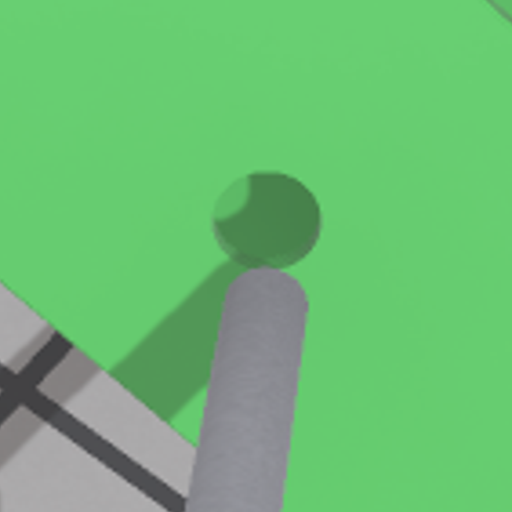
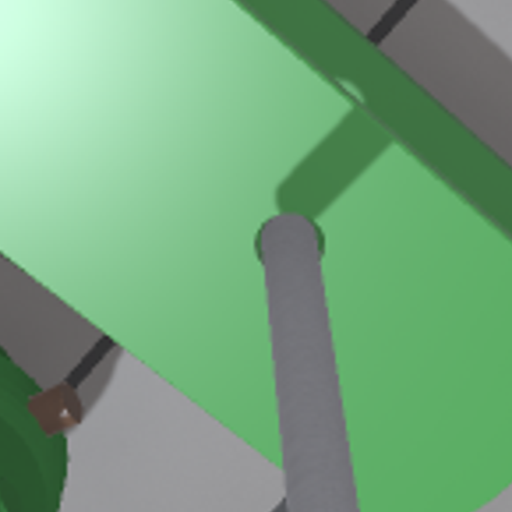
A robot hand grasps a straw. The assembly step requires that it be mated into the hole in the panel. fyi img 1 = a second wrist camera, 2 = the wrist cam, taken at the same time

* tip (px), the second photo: (288, 237)
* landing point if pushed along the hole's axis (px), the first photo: (266, 268)
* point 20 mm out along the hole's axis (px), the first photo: (267, 318)
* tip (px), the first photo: (266, 305)
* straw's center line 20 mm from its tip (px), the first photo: (249, 410)
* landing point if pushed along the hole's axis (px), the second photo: (289, 214)
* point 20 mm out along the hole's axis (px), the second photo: (287, 311)
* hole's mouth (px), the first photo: (266, 221)
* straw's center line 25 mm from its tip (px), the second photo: (299, 324)
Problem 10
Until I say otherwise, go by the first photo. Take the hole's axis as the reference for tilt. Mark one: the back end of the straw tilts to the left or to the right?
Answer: left
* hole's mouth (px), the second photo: (290, 244)
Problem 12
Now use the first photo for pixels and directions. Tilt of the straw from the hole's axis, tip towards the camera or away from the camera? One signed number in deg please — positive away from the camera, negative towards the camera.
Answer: -0.1
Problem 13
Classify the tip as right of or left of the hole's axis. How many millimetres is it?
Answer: 0.1 mm left
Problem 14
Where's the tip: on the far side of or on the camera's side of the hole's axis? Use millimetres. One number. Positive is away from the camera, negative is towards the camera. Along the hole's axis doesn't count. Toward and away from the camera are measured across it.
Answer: +4.9
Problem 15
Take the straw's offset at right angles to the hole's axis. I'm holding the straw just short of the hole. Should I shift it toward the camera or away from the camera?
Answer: I should shift it toward the camera.
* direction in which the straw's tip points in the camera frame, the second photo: [-0.11, -0.41, 0.90]
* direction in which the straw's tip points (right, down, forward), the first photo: [0.08, -0.42, 0.90]
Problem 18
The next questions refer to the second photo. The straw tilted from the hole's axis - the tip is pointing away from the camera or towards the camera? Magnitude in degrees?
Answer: 0.4° away
